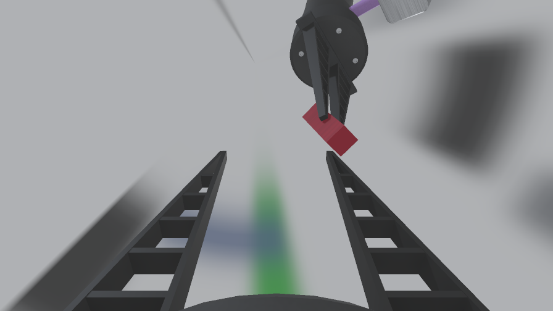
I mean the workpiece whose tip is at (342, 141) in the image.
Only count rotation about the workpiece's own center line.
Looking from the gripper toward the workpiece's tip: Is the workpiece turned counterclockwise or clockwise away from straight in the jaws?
Clockwise
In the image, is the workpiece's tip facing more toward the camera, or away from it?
Toward
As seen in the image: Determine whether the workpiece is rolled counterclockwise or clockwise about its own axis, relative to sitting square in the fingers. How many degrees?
Counterclockwise, 8°
